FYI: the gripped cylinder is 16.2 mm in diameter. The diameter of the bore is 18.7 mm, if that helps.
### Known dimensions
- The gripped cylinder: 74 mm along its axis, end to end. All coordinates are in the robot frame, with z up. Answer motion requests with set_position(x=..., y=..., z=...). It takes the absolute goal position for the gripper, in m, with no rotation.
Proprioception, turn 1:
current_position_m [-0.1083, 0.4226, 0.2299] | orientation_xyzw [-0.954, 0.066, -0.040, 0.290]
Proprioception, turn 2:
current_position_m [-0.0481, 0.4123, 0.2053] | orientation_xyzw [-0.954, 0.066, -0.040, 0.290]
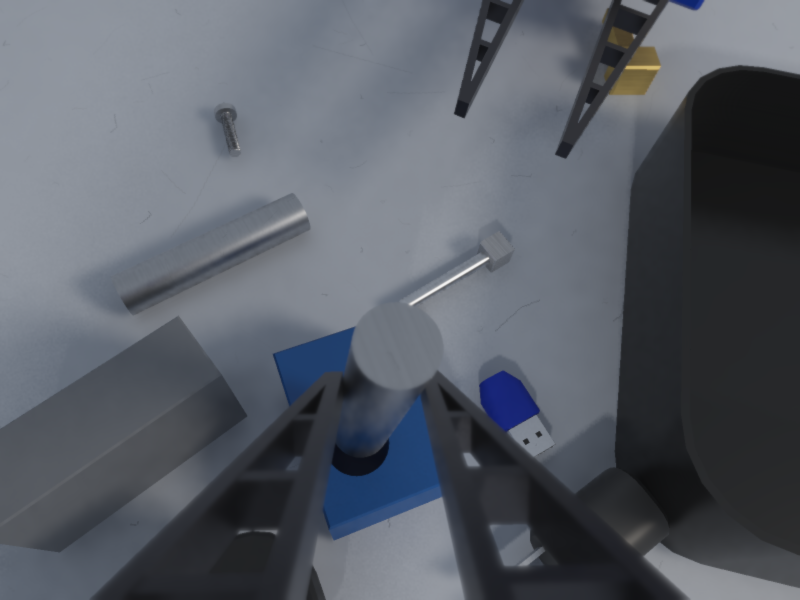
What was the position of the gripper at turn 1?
[-0.1083, 0.4226, 0.2299]
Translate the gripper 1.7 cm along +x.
set_position(x=-0.0311, y=0.4123, z=0.2053)
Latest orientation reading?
[-0.954, 0.066, -0.040, 0.290]
